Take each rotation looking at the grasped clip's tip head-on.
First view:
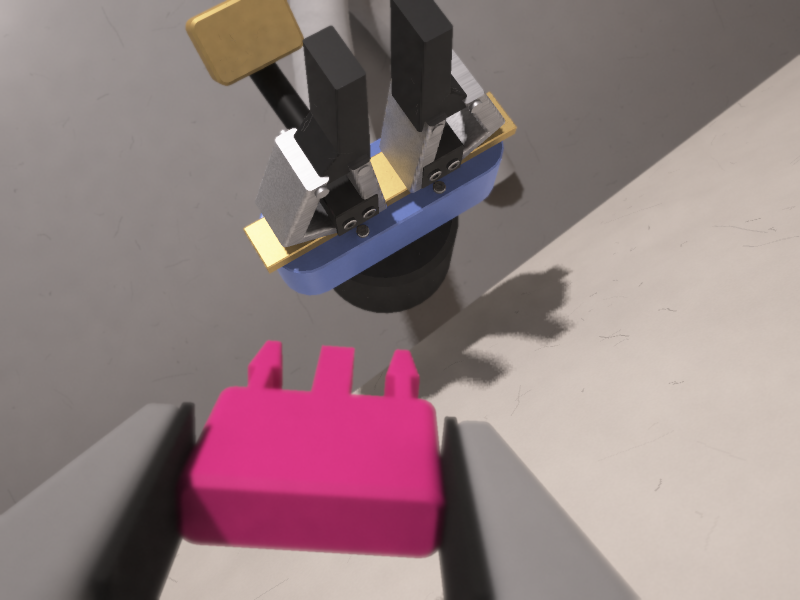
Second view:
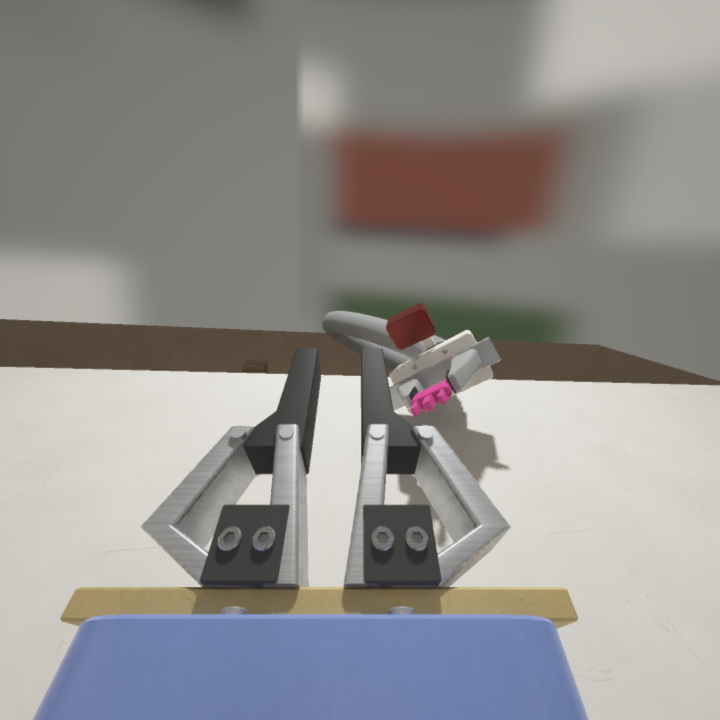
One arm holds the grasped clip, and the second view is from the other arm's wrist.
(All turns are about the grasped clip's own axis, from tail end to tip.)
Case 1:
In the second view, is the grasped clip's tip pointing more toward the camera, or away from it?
Toward
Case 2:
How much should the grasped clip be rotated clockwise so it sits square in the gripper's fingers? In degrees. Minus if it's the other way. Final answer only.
0
